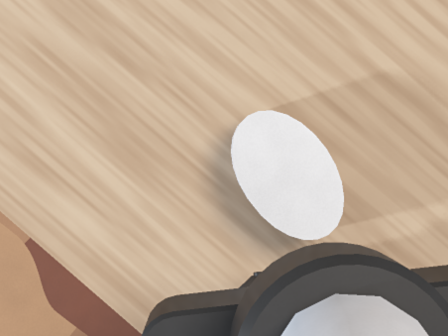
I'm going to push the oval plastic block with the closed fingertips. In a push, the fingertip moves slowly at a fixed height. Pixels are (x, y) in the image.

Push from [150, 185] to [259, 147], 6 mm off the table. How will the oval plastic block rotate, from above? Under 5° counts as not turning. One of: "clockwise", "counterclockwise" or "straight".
clockwise
